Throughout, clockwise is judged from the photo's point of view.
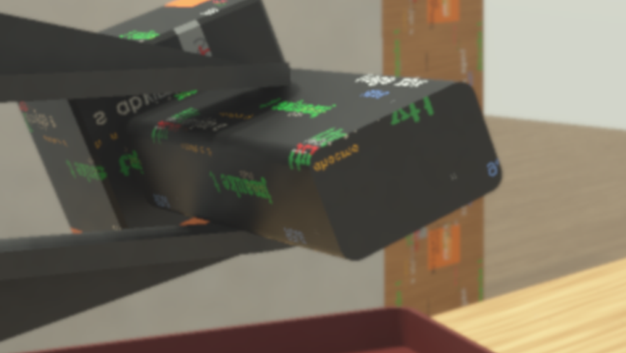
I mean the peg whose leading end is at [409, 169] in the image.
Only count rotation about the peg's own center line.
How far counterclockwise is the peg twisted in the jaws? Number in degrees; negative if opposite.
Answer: 20
